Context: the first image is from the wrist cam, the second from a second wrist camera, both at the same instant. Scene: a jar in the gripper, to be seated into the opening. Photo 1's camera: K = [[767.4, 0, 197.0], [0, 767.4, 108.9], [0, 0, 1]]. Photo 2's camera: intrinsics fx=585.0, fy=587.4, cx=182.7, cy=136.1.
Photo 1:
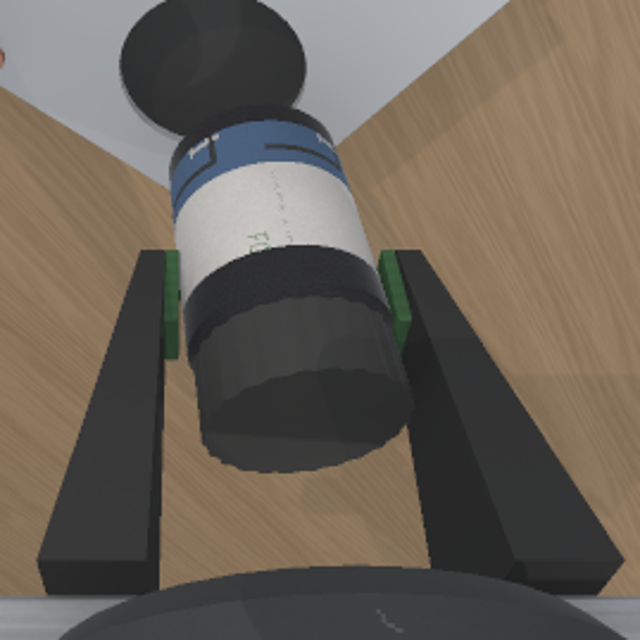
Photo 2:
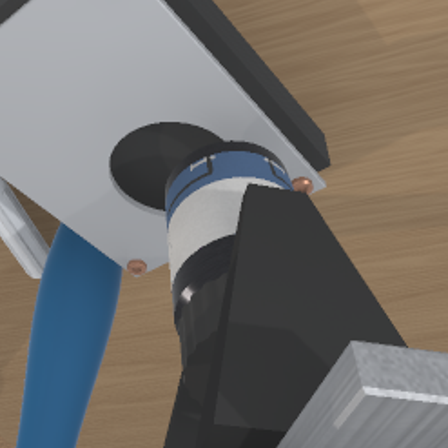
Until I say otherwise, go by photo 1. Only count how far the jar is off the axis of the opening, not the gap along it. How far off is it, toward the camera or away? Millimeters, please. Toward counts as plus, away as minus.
-14.1 mm

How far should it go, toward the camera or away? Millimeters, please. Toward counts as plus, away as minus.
+14.1 mm

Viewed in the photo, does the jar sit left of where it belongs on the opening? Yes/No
No

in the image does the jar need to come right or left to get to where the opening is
left

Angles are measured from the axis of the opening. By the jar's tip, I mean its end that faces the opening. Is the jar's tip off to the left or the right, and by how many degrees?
The left, 8.3°

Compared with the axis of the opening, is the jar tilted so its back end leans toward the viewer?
no

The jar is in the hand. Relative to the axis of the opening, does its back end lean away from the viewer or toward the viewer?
away
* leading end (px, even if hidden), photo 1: (251, 160)
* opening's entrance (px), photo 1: (212, 74)
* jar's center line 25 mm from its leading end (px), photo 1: (271, 255)
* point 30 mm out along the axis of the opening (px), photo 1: (207, 166)
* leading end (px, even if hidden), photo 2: (226, 188)
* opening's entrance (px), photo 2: (173, 173)
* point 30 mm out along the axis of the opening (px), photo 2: (167, 252)
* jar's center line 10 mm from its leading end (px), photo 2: (231, 212)
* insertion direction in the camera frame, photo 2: [0.05, -0.65, 0.76]
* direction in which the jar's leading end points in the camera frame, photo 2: [-0.07, -0.55, 0.83]
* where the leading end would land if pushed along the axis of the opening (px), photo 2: (226, 161)
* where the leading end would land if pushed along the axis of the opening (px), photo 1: (250, 128)
